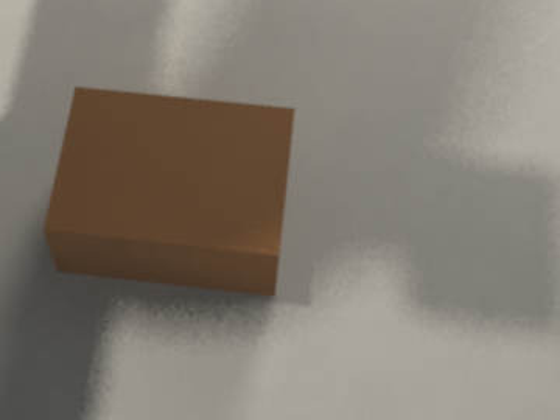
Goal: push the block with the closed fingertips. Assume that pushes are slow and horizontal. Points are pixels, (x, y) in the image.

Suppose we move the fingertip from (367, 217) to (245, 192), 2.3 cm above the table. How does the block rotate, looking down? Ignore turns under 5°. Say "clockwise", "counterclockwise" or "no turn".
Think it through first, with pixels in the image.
In the image, it goes mostly left.
The center of mass is at (174, 191). Projected to the push's height, it's at (173, 177).
The push's line passes through the center of mass.
Pushing left, through the center of mass, slides it with almost no turn.
Answer: no turn
